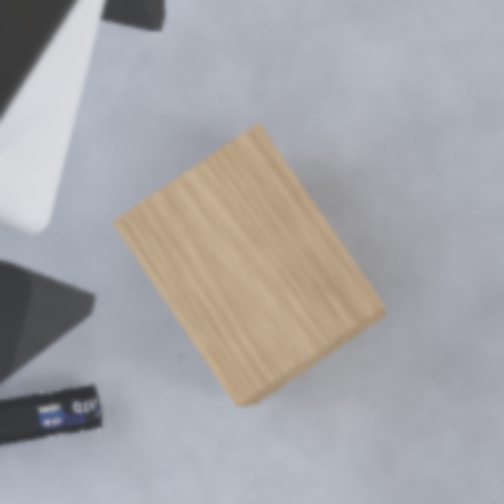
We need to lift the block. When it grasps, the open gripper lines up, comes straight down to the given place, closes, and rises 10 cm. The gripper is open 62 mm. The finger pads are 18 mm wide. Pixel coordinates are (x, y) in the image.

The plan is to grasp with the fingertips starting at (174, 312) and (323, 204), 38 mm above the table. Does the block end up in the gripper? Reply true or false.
true
